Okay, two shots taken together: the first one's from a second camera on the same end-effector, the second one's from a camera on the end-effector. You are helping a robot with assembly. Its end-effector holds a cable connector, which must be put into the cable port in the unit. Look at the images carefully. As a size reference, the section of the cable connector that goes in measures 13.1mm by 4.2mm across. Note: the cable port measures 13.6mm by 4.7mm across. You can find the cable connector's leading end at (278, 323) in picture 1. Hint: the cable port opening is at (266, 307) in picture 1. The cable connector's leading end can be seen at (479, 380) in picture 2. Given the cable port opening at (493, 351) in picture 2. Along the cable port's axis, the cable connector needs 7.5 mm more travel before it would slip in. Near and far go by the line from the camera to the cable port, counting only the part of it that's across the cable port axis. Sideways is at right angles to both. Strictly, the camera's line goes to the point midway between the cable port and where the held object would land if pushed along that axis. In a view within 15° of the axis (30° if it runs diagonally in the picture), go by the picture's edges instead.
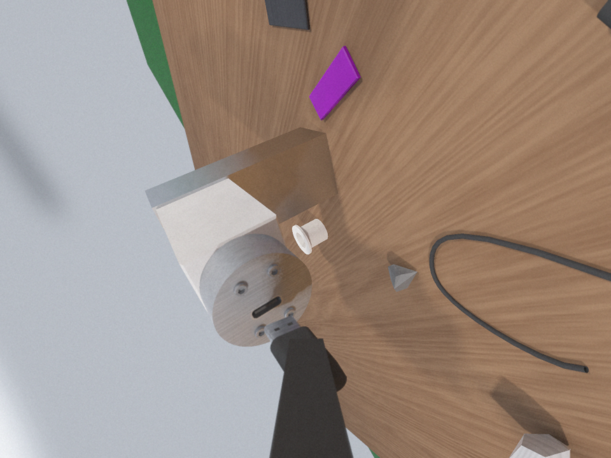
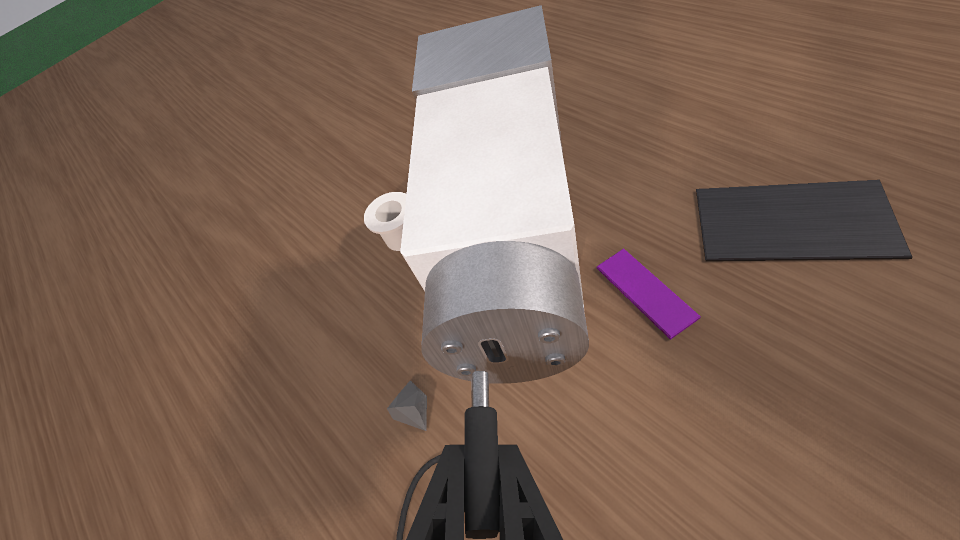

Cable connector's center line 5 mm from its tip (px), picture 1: (284, 331)
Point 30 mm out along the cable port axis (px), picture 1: (303, 356)
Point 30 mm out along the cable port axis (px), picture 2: (497, 471)
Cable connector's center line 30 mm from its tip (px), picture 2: (481, 508)
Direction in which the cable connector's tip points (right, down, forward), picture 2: [-0.01, -0.81, 0.58]
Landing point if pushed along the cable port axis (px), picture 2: (479, 354)
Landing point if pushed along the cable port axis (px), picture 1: (270, 313)
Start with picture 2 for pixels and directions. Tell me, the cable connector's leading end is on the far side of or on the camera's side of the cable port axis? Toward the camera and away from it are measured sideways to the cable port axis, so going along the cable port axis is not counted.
Far side
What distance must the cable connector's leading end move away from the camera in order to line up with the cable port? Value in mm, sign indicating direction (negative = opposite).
-1
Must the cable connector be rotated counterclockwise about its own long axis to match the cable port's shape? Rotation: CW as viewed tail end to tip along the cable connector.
Yes
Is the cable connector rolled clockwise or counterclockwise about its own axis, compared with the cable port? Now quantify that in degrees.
Clockwise, 15°
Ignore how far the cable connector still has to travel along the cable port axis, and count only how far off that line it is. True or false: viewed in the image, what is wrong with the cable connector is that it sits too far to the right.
False
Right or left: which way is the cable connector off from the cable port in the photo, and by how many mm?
Left, 4 mm
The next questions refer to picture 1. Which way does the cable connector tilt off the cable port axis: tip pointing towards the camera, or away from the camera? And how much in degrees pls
0°
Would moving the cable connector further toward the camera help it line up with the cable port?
Yes
